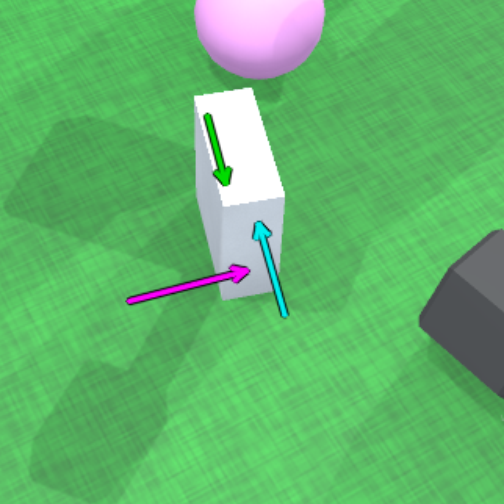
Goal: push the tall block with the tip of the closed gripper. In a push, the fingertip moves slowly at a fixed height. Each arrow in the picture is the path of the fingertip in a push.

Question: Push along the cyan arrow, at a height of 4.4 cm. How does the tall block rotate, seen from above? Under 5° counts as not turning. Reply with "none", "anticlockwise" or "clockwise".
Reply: none
